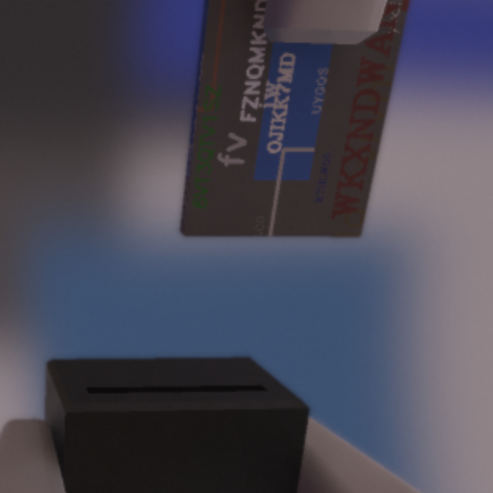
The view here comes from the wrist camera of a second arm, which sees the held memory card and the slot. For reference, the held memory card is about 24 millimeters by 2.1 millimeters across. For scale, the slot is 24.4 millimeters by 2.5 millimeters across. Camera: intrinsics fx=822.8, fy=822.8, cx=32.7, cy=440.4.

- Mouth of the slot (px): (177, 389)
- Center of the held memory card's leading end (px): (270, 235)
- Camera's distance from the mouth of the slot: 11.2 cm
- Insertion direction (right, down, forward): [-0.02, 0.93, 0.38]
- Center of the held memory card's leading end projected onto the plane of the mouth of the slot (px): (252, 378)
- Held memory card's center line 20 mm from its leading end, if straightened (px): (291, 68)

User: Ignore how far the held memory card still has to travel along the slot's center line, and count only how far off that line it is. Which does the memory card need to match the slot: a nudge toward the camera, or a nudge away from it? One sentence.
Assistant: It needs a nudge toward the camera.

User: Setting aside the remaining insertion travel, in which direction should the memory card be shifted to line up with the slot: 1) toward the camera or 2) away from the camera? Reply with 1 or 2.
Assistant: 1

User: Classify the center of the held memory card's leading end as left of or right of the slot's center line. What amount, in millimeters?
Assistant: Right, 9.9 mm

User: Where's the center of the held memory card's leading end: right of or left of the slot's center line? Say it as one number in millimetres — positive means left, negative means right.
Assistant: -9.9

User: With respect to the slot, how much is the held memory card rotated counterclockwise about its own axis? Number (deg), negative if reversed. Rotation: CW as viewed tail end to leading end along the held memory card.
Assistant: 0.0

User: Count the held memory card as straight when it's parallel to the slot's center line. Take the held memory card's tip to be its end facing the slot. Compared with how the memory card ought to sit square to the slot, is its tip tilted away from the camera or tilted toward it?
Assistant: Away from the camera
